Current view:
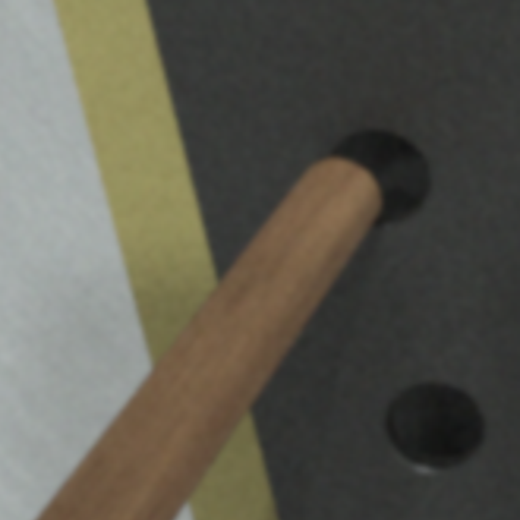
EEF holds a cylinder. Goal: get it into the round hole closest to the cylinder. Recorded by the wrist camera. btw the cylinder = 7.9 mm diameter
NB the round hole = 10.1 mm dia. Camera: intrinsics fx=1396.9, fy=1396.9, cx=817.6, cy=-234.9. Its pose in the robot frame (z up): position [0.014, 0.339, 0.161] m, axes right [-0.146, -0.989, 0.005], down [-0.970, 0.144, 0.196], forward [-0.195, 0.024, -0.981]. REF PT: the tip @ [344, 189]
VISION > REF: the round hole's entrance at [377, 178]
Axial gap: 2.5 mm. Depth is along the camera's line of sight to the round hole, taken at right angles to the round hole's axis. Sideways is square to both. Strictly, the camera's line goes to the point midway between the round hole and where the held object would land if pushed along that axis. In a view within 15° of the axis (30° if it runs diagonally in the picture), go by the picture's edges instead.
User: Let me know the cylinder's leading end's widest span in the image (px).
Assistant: 64

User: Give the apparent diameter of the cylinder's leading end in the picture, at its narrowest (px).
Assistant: 52

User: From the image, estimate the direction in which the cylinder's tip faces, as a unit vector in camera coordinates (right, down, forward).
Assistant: [0.10, -0.30, 0.95]

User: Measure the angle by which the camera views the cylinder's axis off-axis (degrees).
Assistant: 41

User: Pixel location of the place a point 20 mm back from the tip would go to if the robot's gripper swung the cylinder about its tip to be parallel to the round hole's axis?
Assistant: [265, 309]

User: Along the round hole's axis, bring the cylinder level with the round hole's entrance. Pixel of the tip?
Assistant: [352, 177]

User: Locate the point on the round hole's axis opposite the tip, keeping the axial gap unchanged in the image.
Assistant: [369, 191]

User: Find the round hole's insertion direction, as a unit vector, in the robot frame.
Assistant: [0.00, 0.00, -1.00]

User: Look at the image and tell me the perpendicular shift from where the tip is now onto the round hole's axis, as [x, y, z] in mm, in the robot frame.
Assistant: [-0.5, -2.4, 0.0]

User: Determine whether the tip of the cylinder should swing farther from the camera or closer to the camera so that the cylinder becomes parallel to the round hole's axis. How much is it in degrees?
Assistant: 8 deg farther

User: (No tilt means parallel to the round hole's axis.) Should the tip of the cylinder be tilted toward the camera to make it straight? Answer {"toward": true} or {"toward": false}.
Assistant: {"toward": false}

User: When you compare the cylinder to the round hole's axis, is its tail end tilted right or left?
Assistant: left

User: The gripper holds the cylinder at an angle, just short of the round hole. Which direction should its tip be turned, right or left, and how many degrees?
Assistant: Left, 2 degrees

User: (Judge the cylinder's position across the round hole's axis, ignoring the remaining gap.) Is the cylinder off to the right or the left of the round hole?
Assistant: It's off to the left.

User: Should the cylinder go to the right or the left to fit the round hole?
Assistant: It should go to the right.

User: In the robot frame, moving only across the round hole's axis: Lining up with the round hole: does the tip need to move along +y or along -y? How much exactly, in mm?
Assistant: 2.4 mm -y

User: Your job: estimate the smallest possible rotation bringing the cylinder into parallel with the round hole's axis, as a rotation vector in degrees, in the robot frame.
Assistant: [7, 5, 0]

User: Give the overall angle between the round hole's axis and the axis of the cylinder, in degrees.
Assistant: 8
